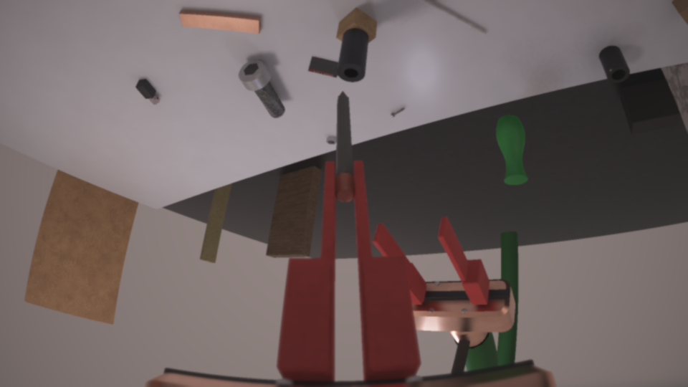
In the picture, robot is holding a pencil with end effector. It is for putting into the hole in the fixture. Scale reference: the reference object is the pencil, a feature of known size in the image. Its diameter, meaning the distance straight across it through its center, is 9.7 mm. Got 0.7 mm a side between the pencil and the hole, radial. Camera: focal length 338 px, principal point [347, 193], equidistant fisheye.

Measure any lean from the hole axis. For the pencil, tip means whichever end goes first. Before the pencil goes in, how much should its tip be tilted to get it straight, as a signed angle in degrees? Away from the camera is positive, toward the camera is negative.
-30°
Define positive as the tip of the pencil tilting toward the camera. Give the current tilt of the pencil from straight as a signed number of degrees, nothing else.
-30
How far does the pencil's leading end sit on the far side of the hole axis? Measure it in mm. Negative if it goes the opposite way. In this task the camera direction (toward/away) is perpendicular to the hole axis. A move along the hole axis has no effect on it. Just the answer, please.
21.2
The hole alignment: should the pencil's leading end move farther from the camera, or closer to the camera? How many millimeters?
21.2 mm closer
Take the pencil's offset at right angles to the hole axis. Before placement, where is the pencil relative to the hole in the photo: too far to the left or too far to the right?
It's too far to the left.
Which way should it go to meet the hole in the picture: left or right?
Right
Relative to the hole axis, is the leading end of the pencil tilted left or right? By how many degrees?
4° left
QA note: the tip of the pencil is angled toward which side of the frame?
Left
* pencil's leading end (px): [342, 91]
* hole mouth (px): [351, 73]
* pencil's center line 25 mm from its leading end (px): [343, 103]
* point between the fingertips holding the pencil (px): [344, 175]
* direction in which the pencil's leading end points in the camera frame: [-0.02, -0.63, 0.78]
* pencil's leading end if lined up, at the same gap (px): [350, 75]
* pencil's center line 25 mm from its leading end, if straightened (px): [339, 116]
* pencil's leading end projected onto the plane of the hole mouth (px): [343, 89]
